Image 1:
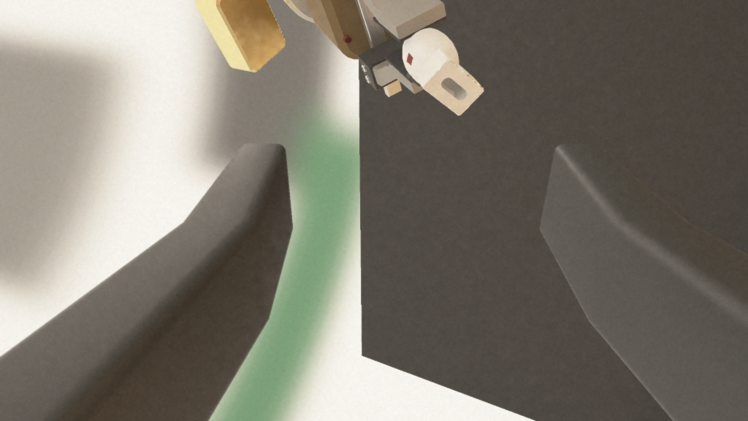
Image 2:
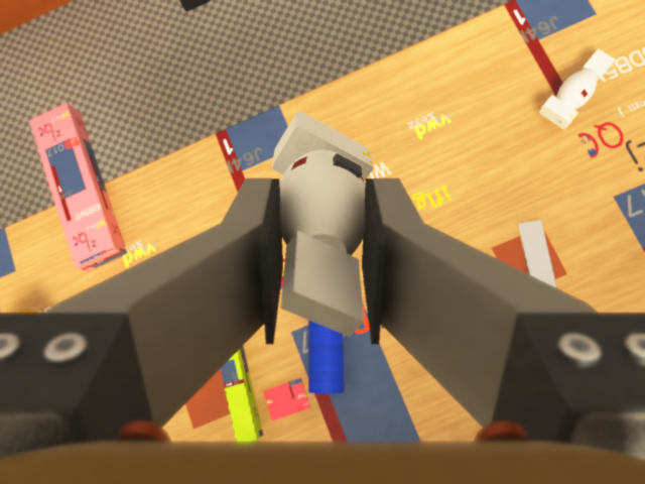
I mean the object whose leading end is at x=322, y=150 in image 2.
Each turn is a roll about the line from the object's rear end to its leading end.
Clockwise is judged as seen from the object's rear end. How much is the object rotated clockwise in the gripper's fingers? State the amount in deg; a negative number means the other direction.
+31
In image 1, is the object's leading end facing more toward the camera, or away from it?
toward
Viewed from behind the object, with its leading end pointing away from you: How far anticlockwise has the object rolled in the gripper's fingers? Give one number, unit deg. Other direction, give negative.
-31
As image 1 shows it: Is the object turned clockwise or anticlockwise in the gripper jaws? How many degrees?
31 degrees anticlockwise
